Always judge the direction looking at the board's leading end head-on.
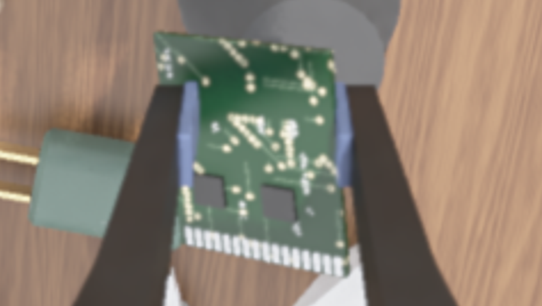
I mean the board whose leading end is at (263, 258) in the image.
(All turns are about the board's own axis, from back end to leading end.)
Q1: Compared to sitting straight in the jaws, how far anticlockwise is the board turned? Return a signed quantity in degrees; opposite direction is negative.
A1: 27.7

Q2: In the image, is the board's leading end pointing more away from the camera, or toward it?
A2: away
